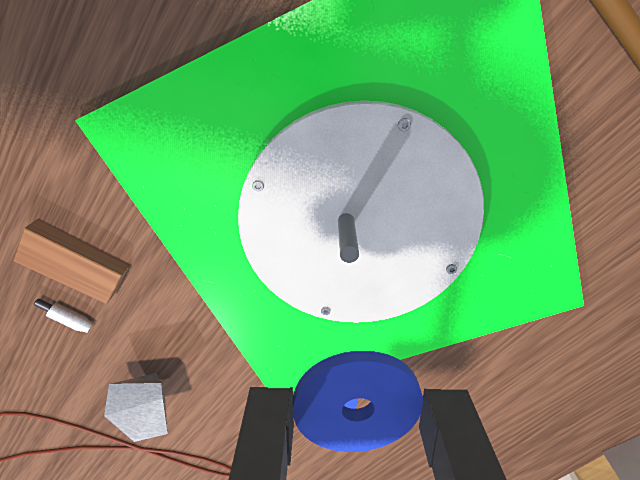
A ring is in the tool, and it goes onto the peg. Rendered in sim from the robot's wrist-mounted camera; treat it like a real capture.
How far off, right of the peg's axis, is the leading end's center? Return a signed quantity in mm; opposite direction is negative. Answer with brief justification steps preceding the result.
Leading end at (356, 397), peg at (349, 254)
Gap along the axis ≈ 86.6 mm
Pushed straight on, it lands at (344, 256)
Its miss has a component of 4.7 px left
Scale that way ≈ 1.97 px/mm
Offset = 4.7 / 1.97 = 2.4 mm
So: -2.4
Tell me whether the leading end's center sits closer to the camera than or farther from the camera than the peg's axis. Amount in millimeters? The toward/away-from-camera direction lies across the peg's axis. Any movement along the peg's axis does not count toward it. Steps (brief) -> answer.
Leading end at (356, 397), peg at (349, 254)
Gap along the axis ≈ 86.6 mm
Pushed straight on, it lands at (344, 256)
Its miss has a component of 0.9 px farther from the camera
Scale that way ≈ 1.68 px/mm
Offset = 0.9 / 1.68 = 0.5 mm
So: farther, 0.5 mm
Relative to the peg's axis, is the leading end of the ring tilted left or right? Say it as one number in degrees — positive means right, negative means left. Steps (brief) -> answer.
Leading end at (356, 397)
10 mm back along its center line: (360, 424)
If it were straight, that would be at (358, 425)
The difference has a component of 2.2 px right
At about 3.35 px/mm, that's 2.2 / 3.35 = 0.7 mm
Its back end leans asin(0.7 / 10) = 4° that way, so its leading end points left
So: -4
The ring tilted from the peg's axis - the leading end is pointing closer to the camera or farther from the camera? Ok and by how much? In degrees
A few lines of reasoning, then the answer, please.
If it were straight, the ring would be seen about 51° from end-on
It's seen about 50° from end-on
Its back end leans 51 - 50 = 1° closer to the camera, so its leading end points farther from the camera
So: farther, 1 degree
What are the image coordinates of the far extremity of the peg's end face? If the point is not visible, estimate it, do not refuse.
(350, 262)
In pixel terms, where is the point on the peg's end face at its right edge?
(359, 253)
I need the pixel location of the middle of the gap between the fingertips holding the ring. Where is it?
(357, 407)
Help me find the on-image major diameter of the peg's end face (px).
20 px
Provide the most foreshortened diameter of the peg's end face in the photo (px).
17 px
